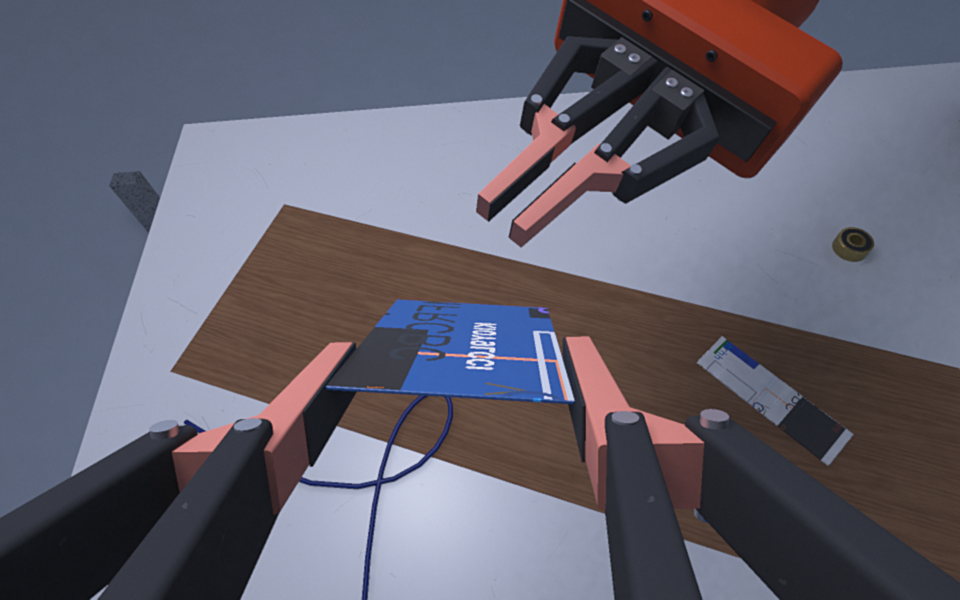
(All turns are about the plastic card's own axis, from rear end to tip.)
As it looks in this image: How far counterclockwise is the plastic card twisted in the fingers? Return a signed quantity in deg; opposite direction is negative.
-4.9
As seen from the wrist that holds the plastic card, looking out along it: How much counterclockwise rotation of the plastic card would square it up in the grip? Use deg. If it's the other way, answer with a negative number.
4.9
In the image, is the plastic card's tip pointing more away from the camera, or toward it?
away
